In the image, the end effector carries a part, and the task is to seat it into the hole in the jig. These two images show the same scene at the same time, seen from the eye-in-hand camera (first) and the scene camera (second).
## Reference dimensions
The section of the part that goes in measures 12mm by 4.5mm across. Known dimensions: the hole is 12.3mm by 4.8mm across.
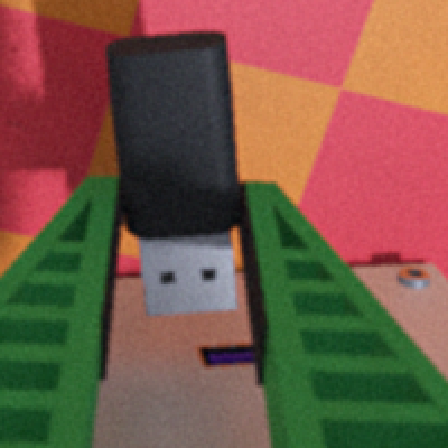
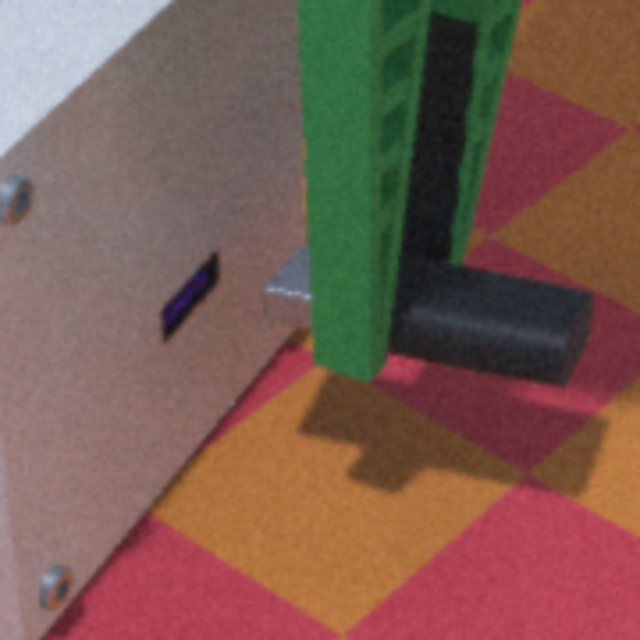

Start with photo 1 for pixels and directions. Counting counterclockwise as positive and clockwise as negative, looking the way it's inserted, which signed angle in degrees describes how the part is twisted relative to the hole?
-11°

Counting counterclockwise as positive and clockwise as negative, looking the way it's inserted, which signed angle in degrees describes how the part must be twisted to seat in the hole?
11°

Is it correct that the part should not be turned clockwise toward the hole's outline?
Yes

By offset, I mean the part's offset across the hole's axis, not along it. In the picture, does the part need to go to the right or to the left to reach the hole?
It needs to go to the right.

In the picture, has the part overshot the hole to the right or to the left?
It has overshot to the left.

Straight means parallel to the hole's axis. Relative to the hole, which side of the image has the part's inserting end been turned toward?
Right

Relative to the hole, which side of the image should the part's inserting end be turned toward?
Left

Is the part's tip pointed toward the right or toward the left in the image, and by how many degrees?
Toward the right, 8°

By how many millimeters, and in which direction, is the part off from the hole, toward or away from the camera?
1 mm toward the camera

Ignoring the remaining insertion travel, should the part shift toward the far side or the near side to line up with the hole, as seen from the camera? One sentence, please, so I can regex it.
It should shift toward the far side.

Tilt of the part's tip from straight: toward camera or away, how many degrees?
Away, 2°

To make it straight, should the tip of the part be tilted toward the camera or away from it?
The tip should be tilted 2° toward the camera.
